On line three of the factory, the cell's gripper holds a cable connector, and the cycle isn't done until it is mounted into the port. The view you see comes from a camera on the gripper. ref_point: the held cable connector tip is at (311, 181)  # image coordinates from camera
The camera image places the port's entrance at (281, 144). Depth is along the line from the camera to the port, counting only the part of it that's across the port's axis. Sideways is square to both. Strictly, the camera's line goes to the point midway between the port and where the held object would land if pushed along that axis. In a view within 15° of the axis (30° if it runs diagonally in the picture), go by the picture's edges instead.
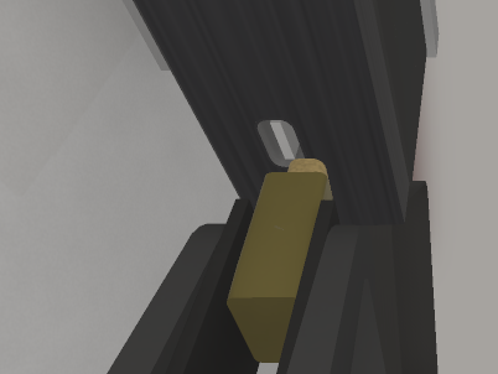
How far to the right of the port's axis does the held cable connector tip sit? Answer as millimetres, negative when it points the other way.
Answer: 6.8

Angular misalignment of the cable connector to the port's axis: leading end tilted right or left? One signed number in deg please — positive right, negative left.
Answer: -1

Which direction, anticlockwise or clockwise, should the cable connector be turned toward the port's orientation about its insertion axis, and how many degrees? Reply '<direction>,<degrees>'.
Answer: anticlockwise,4

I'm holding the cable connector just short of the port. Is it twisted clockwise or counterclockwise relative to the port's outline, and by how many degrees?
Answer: Clockwise, 4 degrees.

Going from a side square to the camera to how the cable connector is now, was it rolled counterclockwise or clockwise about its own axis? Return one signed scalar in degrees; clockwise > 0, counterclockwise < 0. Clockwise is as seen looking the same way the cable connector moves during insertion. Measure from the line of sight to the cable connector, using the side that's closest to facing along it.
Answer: -20

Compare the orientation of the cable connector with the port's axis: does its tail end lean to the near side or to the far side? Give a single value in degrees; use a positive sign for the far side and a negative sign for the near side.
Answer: -4

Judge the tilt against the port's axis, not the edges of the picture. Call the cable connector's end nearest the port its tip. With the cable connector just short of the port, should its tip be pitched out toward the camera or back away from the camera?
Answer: Out toward the camera
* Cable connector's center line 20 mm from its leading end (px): (291, 268)
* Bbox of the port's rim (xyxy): [257, 119, 304, 166]
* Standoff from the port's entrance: 8.3 mm
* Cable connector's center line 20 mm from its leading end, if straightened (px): (287, 272)
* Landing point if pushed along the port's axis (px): (320, 150)
